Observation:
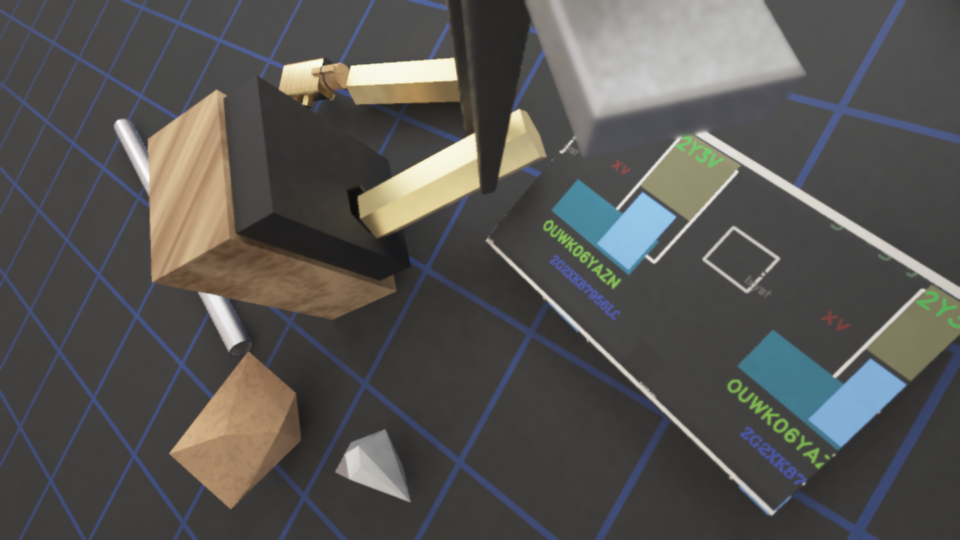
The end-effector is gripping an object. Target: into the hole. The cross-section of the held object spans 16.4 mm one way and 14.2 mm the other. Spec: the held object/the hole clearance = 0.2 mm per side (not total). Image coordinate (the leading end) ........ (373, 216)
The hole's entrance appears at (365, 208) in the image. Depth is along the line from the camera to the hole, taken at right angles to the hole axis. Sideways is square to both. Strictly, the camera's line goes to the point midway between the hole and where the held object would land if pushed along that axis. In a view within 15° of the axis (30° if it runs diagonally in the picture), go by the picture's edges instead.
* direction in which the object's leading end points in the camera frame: [-0.85, 0.37, 0.36]

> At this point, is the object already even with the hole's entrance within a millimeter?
yes
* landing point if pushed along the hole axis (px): (373, 216)
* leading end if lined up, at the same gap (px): (365, 208)

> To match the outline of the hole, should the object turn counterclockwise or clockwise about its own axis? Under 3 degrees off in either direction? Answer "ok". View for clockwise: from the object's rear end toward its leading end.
counterclockwise

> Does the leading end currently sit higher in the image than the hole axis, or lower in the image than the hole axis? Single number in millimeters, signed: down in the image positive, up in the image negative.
+3.3

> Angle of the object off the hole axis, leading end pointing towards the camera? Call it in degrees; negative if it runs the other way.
0

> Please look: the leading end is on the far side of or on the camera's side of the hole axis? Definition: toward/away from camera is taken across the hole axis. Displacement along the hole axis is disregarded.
far side

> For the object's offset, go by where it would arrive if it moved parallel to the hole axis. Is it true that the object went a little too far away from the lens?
Yes
